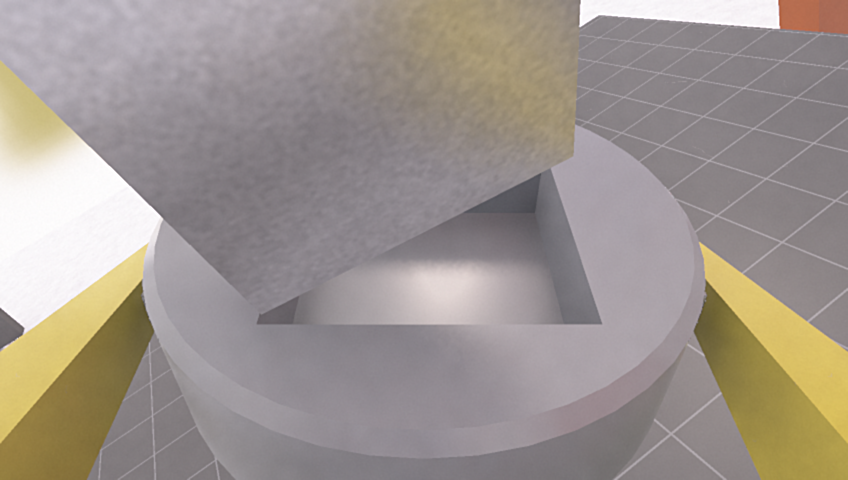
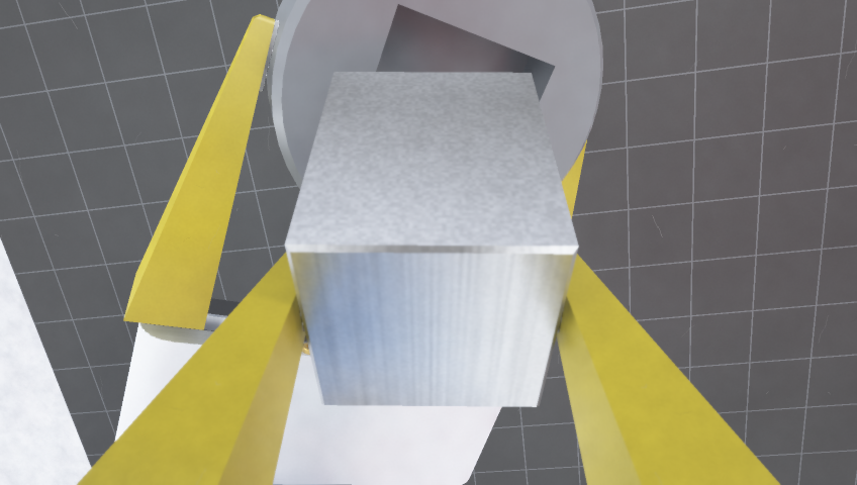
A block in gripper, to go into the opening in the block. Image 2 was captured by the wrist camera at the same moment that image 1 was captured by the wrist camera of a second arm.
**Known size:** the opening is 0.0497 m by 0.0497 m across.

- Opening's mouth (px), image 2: (448, 123)
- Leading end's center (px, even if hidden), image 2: (432, 153)
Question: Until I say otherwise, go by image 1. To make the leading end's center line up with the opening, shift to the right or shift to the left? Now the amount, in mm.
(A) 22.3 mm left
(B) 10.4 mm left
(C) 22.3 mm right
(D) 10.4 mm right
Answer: D
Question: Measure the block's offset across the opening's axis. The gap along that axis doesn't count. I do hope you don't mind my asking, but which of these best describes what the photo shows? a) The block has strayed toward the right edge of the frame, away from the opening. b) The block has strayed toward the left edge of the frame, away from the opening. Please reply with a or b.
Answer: b
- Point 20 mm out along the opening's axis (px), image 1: (428, 117)
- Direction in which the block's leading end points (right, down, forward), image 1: [0.19, 0.53, 0.83]
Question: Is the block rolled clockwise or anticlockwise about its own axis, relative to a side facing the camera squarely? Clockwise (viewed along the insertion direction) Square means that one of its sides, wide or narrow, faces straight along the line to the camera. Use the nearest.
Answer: Anticlockwise
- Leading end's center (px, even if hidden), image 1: (360, 130)
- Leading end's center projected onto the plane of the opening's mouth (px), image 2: (410, 128)
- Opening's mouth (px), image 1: (428, 220)
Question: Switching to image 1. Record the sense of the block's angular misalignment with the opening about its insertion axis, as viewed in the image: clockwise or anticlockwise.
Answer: anticlockwise
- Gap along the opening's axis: 20.1 mm
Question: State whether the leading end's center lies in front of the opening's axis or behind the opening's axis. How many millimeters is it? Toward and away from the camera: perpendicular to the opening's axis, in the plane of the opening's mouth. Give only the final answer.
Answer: 3.9 mm in front
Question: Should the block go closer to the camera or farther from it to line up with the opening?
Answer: Farther
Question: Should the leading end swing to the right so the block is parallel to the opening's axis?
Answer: No
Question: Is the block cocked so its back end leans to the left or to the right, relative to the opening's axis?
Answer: Left
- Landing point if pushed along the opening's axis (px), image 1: (369, 236)
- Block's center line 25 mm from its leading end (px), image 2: (431, 217)
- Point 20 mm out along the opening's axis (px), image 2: (473, 146)
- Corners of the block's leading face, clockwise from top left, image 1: (200, 108), (427, 1), (564, 159), (268, 309)
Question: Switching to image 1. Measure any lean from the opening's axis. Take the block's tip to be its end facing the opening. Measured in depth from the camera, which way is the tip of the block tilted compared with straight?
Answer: Away from the camera
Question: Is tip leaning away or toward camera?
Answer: away
